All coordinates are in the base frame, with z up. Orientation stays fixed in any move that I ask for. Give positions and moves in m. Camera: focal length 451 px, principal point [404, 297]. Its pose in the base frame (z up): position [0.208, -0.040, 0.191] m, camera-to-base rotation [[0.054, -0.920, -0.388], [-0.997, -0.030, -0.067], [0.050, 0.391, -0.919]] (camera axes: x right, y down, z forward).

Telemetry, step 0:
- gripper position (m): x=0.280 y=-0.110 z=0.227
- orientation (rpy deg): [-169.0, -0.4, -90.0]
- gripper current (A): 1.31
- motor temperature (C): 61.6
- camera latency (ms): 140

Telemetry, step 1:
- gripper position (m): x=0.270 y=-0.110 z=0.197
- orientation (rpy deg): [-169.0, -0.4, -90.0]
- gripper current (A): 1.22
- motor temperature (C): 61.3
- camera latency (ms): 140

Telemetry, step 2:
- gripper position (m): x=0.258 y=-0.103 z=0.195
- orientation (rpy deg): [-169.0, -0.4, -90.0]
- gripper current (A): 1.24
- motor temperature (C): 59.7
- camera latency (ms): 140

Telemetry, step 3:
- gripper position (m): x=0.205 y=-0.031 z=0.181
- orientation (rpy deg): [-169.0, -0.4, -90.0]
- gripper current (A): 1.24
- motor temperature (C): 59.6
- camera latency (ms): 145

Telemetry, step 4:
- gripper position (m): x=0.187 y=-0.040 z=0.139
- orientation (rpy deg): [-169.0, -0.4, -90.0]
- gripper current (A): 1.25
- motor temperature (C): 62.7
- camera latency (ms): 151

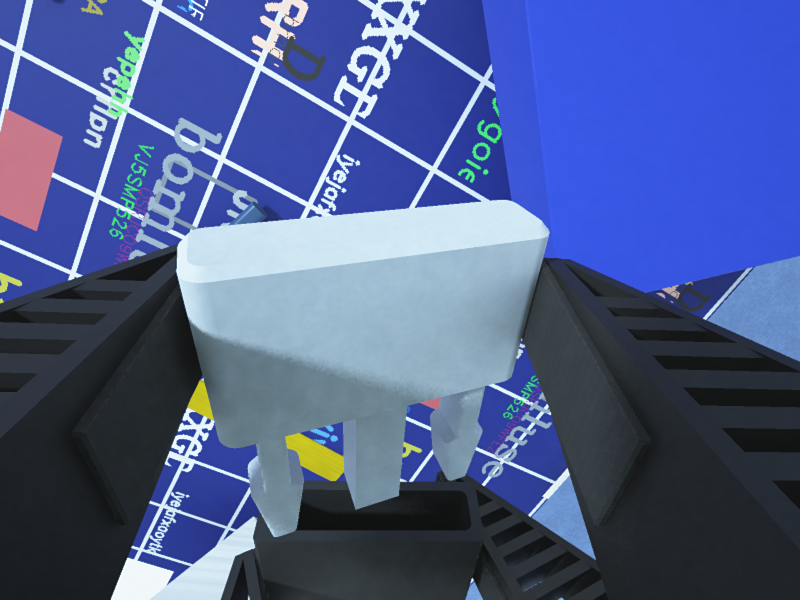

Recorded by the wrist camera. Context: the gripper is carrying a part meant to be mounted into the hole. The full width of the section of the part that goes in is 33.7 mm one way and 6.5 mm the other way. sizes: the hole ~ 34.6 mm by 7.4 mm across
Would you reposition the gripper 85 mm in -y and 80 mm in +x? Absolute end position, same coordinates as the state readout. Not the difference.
x=0.267 y=-0.125 z=0.139
